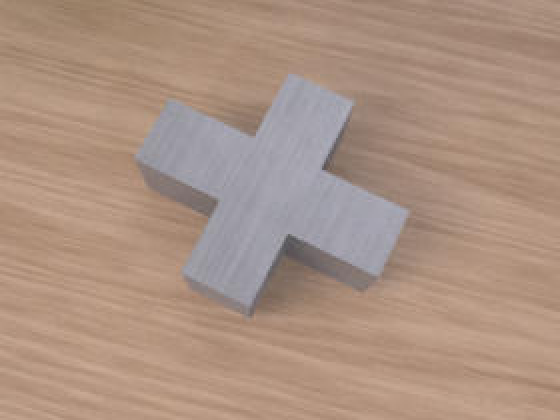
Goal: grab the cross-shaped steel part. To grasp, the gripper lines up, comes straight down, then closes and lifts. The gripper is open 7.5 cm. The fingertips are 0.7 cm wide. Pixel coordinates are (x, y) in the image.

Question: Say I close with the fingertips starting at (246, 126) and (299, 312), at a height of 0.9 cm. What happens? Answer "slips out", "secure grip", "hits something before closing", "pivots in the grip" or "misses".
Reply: secure grip
